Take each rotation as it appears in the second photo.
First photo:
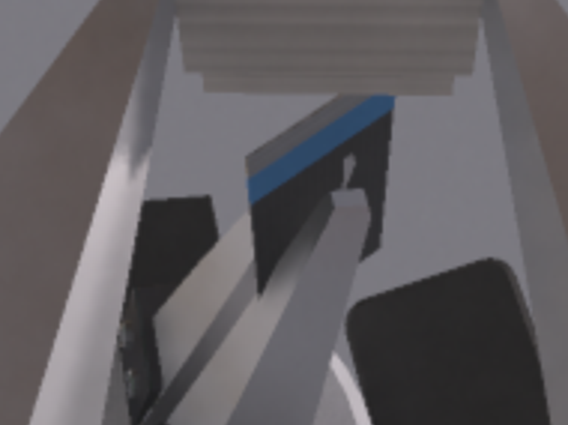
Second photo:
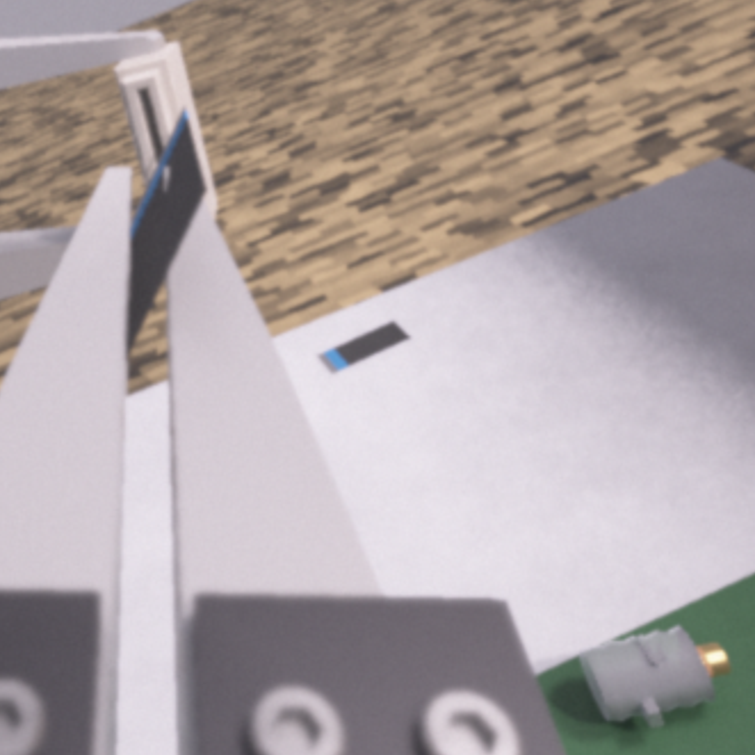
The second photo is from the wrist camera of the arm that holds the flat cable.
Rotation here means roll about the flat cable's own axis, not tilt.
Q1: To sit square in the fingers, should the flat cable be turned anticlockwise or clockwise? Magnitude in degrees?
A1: 24 degrees anticlockwise

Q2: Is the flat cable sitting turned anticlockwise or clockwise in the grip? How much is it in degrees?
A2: 24 degrees clockwise
